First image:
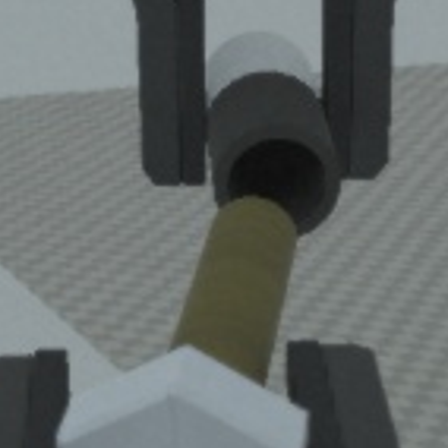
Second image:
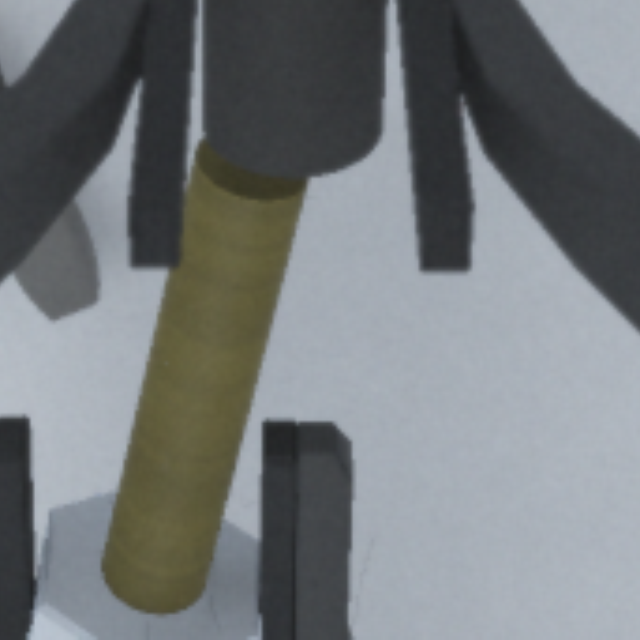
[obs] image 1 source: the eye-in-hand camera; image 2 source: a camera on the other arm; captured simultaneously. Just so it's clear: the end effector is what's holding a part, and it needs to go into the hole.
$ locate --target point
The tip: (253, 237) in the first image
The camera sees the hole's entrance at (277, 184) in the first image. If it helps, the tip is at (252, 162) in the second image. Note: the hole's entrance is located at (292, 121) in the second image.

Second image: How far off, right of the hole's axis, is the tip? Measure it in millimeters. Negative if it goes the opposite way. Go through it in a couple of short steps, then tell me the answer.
Tip at (252, 162), hole at (292, 121)
Gap along the axis ≈ 5.2 mm
Pushed straight in, it lands at (253, 95)
Its miss has a component of 39.3 px left
Scale that way ≈ 15.57 px/mm
Offset = 39.3 / 15.57 = 2.5 mm
=> -2.5

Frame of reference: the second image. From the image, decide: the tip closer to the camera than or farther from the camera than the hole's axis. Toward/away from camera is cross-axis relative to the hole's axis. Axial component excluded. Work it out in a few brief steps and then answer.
The second image: tip at (252, 162), hole at (292, 121)
The first image: tip at (253, 237), hole at (277, 184)
Let g be the gap along the axis, d the offset away from the second image's camera, and s the offset to the right in the second image
s ≈ -2.5 mm
In the second image it looks 2.7 mm out along the axis: 0.81 g - 0.58 d - 0.01 s = 2.7
In the first image it looks 4.2 mm out along the axis: 0.41 g + 0.9 d + 0.16 s = 4.2
Solving: g = 5.2 mm, d = 2.7 mm
=> Farther

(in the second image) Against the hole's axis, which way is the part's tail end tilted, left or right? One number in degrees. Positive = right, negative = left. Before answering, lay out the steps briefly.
Tip at (252, 162)
30 mm back along its center line: (168, 509)
If it were straight, that would be at (248, 514)
The difference has a component of 79.4 px left
At about 14.06 px/mm, that's 79.4 / 14.06 = 5.6 mm
Its tail end leans asin(5.6 / 30) = 11° that way, so its tip points right
=> -11

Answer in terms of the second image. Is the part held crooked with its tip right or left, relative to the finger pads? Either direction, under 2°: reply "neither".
Right
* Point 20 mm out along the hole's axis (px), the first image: (297, 286)
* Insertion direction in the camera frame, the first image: [-0.02, -0.40, 0.91]
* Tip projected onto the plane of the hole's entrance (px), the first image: (249, 212)

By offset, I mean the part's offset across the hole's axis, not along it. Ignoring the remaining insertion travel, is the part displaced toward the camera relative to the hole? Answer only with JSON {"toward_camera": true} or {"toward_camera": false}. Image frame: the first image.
{"toward_camera": false}

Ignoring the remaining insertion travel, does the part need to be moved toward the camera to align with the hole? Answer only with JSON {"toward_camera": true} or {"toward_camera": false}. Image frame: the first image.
{"toward_camera": true}
